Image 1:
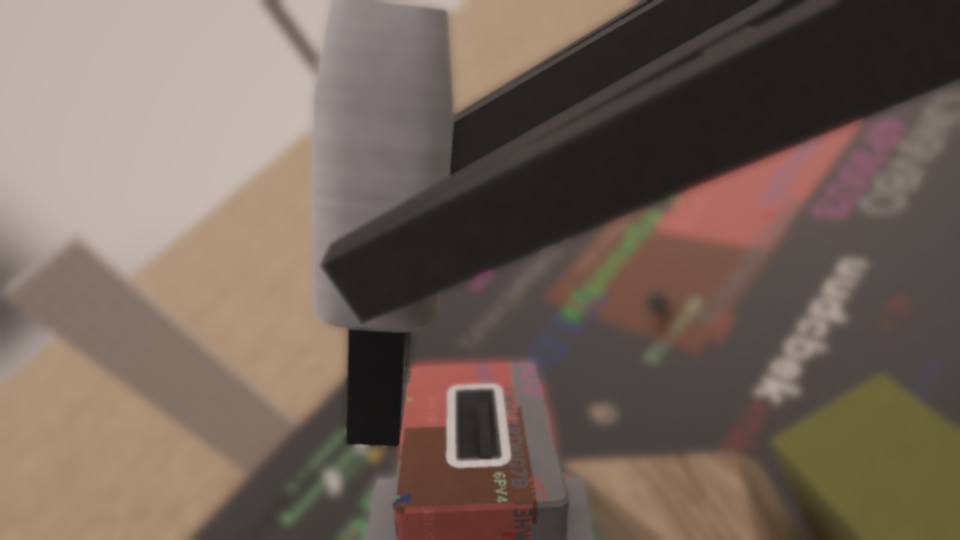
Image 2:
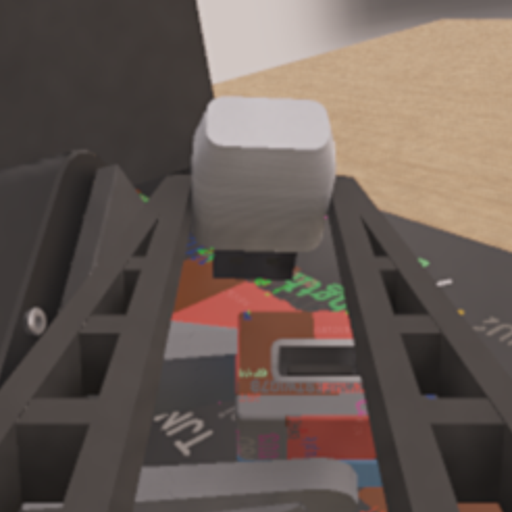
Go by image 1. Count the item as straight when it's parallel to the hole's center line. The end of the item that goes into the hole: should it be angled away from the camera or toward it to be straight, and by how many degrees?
Away from the camera, 3°

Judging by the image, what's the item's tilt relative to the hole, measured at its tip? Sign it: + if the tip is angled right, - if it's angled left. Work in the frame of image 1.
-7°

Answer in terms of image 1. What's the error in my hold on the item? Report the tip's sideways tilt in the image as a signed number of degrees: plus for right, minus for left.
-7°

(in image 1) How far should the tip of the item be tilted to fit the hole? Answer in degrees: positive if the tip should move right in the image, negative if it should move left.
+7°

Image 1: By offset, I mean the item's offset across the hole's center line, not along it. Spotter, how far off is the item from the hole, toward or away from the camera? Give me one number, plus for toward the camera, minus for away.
+9.4 mm

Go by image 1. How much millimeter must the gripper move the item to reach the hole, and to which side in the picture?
9.7 mm to the right

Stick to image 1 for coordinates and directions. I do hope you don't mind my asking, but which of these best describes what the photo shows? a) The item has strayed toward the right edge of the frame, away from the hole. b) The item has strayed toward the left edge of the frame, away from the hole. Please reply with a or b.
b

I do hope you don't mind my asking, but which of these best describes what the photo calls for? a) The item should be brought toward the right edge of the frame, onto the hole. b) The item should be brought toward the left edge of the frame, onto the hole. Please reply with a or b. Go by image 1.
a
